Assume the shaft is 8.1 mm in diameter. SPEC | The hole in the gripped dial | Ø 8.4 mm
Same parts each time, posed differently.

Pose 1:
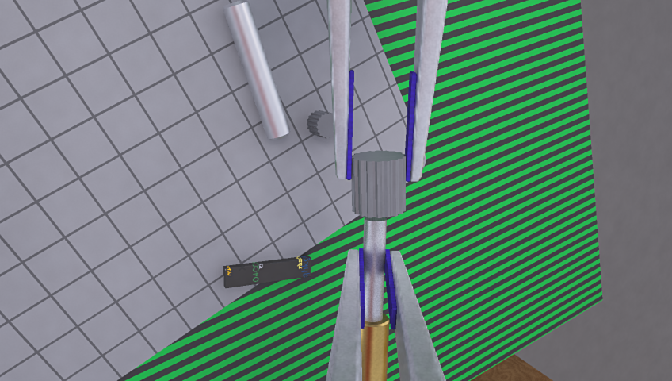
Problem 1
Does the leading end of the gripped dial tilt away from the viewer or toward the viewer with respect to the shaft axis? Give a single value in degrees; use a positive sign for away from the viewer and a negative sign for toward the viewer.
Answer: 5

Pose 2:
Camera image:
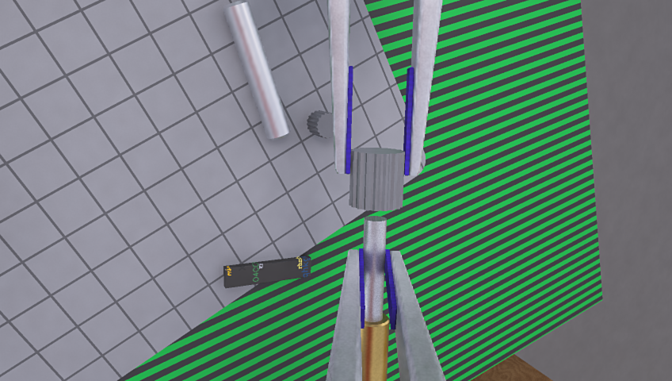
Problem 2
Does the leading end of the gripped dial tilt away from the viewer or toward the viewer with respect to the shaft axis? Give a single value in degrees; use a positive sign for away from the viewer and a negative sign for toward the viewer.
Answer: 0

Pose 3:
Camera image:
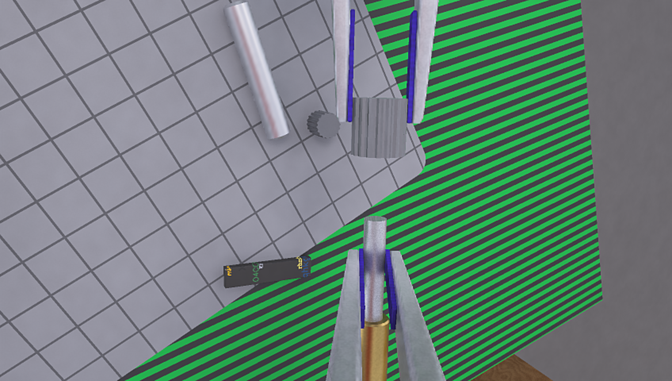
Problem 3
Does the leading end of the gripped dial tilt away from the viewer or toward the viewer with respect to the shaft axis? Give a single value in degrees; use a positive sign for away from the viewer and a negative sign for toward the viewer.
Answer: 0

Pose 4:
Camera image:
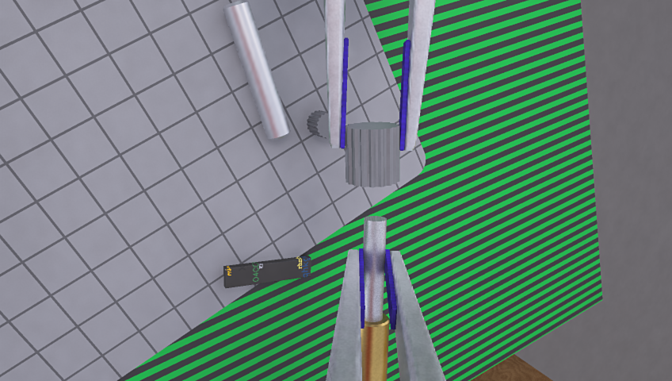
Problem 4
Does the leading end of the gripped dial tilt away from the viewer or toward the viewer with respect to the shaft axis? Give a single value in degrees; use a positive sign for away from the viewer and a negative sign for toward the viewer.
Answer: 4
